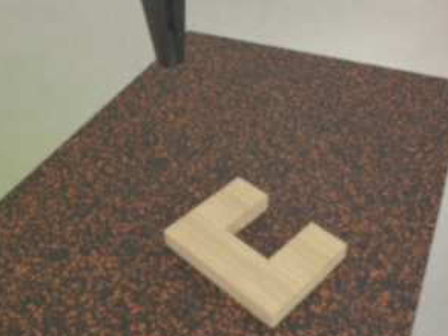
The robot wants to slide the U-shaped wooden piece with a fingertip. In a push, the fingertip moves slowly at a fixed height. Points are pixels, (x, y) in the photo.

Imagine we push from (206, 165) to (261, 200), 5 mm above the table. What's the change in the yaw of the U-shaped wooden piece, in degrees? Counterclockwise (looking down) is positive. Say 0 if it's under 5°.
-18

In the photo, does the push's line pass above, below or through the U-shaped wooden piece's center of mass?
Above it

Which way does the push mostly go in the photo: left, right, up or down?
right
